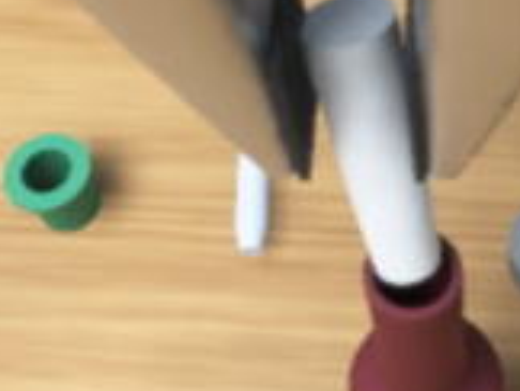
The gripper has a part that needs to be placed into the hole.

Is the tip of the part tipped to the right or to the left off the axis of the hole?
Right
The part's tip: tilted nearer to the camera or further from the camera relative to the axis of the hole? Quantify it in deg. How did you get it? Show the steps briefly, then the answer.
Tip at (407, 258)
30 mm back along its center line: (369, 107)
If it were straight, that would be at (395, 165)
The difference has a component of 68.2 px further from the camera
At about 6.29 px/mm, that's 68.2 / 6.29 = 10.8 mm
Its top leans asin(10.8 / 30) = 21° that way, so its tip points nearer to the camera
Answer: Nearer, 21°
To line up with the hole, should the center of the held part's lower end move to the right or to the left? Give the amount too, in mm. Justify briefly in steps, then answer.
Tip at (407, 258), hole at (412, 271)
Gap along the axis ≈ 3.7 mm
Pushed straight in, it lands at (408, 268)
Its miss has a component of 3.3 px to the left
Scale that way ≈ 6.27 px/mm
Offset = 3.3 / 6.27 = 0.5 mm
Answer: Right, 0.5 mm
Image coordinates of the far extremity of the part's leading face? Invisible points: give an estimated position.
(405, 236)
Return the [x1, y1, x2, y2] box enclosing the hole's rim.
[371, 234, 453, 309]
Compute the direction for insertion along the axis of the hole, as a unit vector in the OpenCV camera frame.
[0.07, 0.50, 0.86]
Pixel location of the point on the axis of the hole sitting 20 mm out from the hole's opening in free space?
(405, 214)
